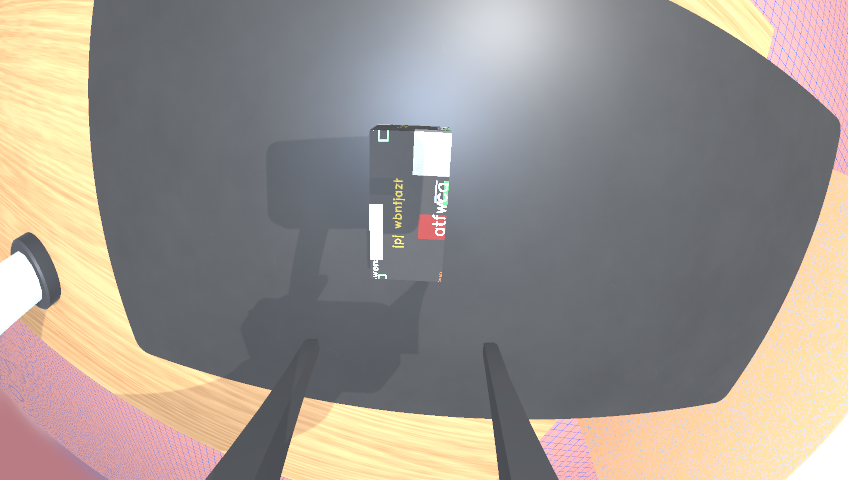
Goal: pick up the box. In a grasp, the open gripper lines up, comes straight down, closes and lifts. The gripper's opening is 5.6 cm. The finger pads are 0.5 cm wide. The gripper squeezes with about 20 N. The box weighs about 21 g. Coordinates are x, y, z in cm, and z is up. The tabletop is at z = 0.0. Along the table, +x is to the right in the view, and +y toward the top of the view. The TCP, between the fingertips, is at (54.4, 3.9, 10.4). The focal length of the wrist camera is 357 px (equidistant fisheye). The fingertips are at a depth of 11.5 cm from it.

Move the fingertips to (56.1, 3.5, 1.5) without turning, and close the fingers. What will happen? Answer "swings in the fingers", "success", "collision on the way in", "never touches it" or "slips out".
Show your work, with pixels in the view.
Open fingertips: (393, 245) and (493, 246)
Their height above the table: 1.5 cm
Way in: a finger hits the box at (391, 259).
Answer: collision on the way in

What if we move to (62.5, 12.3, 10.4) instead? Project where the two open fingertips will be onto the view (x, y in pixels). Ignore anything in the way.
(595, 84) and (736, 114)

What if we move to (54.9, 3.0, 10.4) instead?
(337, 362) and (496, 365)

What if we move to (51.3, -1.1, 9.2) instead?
(282, 400) and (400, 410)

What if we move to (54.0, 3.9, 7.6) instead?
(328, 299) and (465, 301)
